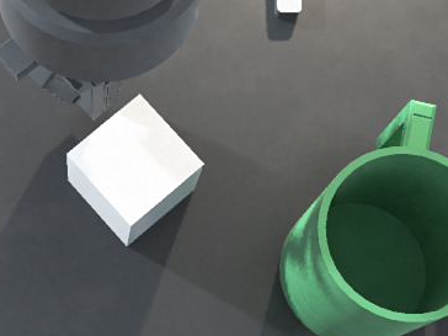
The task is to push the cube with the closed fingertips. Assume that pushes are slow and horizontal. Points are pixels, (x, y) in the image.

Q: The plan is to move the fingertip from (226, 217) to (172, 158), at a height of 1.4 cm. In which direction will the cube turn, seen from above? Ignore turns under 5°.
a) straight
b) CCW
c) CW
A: b
